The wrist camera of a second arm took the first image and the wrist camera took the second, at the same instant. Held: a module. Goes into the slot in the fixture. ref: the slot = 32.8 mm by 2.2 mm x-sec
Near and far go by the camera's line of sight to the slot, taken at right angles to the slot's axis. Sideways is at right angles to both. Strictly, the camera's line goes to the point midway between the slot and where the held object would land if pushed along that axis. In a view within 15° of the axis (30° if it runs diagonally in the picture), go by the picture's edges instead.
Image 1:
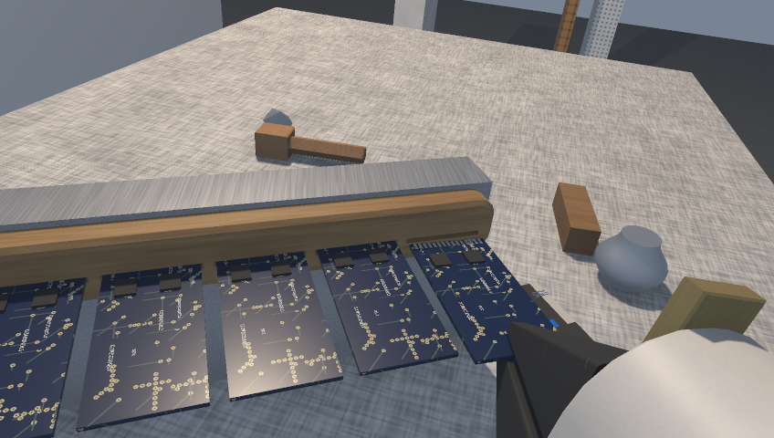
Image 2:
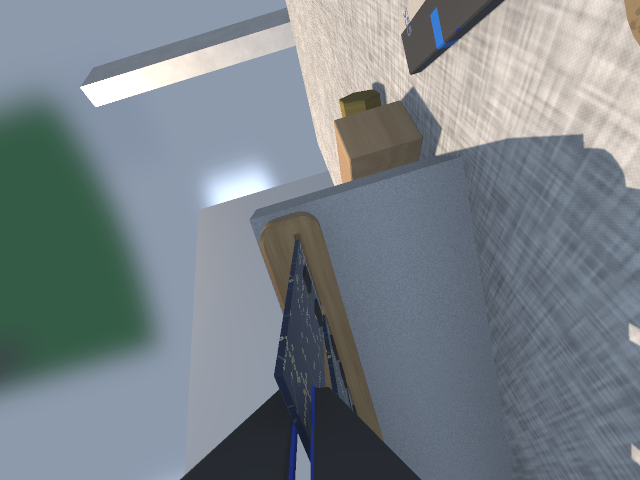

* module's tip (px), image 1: (446, 242)
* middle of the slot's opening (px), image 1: (443, 237)
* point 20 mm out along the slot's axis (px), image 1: (463, 266)
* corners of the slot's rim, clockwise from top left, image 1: (407, 239), (478, 231), (478, 235), (406, 244)
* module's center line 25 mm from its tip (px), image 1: (470, 277)
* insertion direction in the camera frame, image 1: [-0.31, -0.54, 0.78]
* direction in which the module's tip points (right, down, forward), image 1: [-0.26, -0.48, 0.84]
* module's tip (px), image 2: (309, 276)
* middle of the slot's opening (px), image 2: (308, 272)
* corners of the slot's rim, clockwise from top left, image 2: (293, 235), (299, 234), (322, 306), (317, 307)
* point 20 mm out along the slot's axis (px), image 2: (310, 293)
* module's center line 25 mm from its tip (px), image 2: (308, 312)
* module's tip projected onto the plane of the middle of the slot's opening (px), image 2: (308, 272)
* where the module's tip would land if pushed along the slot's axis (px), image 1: (442, 237)
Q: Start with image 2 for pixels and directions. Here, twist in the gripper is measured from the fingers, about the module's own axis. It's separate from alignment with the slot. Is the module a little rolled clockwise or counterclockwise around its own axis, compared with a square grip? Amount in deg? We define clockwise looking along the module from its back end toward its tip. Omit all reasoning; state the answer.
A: 15 deg counterclockwise
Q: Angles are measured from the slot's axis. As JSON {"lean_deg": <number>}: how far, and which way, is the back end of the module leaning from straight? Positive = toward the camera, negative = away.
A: {"lean_deg": -4}
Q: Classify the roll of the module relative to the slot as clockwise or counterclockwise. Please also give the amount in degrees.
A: 0 deg
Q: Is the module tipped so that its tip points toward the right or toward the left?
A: Its tip points toward the right.
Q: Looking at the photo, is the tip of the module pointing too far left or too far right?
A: It's pointing too far right.
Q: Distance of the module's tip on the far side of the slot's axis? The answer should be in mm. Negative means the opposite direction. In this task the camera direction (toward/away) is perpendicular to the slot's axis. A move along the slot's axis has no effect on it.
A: 0.2
